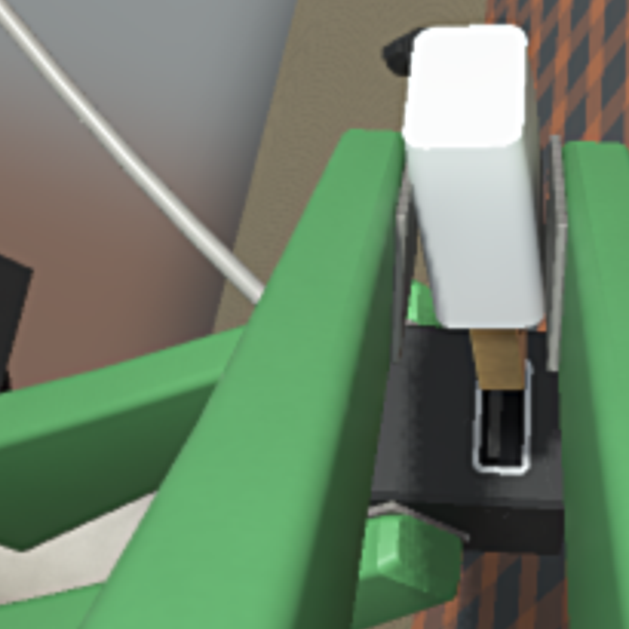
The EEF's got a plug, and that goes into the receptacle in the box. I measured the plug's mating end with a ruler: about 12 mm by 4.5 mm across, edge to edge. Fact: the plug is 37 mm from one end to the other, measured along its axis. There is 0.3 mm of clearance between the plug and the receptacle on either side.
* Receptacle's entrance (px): (502,413)
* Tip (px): (504,338)
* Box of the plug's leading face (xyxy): [479, 287, 528, 391]
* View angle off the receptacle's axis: 23 degrees
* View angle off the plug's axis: 34 degrees
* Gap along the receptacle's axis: 27.7 mm
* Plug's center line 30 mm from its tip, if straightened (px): (517,182)
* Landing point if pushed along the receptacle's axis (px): (495,445)
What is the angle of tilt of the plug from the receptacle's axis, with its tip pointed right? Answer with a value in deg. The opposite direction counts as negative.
8
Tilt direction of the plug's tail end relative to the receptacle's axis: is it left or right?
Left
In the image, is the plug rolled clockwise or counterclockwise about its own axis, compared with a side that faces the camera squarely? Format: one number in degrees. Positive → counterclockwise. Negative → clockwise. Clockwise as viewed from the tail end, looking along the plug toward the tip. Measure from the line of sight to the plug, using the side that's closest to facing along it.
-10
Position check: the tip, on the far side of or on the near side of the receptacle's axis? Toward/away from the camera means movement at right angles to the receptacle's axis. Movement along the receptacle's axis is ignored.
Near side
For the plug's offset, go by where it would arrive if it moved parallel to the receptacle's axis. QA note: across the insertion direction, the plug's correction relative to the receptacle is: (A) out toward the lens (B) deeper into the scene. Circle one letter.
B
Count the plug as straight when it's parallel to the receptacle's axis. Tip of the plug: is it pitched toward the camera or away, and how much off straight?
Toward, 8°
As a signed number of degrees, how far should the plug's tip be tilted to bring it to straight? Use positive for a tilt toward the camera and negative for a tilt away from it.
-8°
